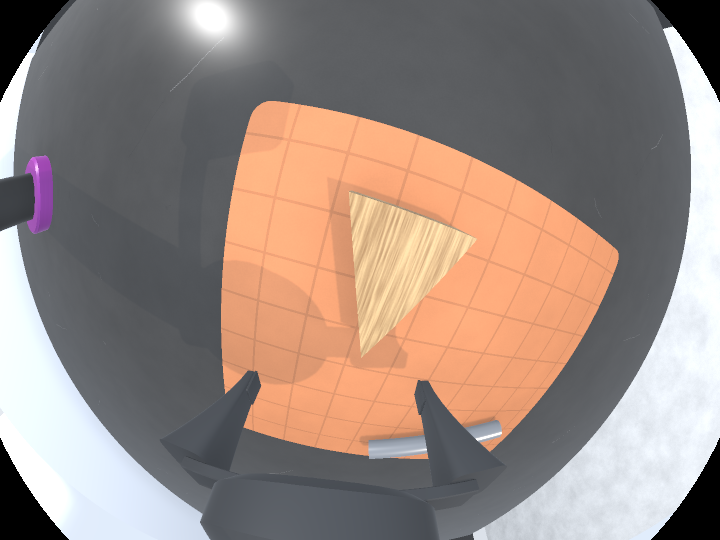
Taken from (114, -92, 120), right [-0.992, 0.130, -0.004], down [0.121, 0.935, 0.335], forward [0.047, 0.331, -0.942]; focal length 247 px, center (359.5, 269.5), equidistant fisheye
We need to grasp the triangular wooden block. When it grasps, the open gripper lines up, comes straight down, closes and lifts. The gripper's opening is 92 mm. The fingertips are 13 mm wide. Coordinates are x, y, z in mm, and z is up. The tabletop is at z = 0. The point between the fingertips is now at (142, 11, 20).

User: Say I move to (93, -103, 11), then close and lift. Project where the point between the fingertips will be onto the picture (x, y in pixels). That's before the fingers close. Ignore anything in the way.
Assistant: (406, 154)

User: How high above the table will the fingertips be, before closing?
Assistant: 11 mm

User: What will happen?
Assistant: The fingers miss it, and close on air.
